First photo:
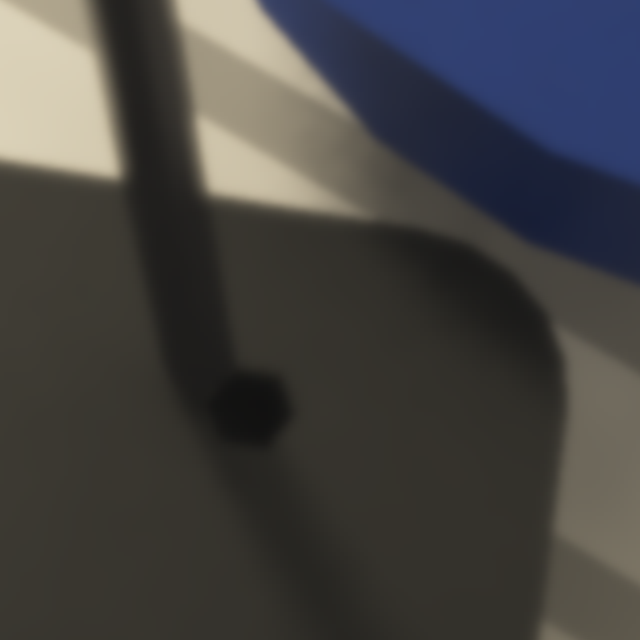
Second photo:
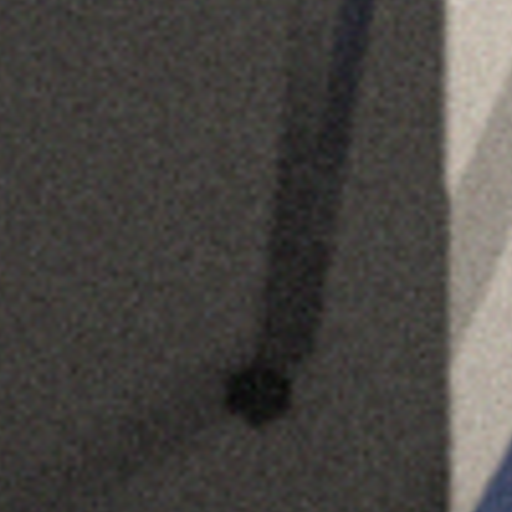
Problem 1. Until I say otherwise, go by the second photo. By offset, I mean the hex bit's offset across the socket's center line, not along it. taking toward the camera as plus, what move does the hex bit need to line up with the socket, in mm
+3 mm

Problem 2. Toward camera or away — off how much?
3 mm away from the camera.

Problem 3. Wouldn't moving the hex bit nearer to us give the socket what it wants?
Yes

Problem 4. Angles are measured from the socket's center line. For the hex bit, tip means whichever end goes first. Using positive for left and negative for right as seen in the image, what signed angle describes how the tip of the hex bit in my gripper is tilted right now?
8°

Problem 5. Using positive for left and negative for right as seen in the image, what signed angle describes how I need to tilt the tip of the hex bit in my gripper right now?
-8°

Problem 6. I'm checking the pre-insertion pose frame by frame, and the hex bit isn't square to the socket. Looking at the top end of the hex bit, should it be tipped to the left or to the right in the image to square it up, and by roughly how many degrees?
To the left, about 8°

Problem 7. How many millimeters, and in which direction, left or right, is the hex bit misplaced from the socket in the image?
2 mm, right

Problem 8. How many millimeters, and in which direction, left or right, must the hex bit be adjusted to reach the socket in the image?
2 mm, left

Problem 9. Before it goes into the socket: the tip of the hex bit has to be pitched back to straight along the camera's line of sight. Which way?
Away from the lens
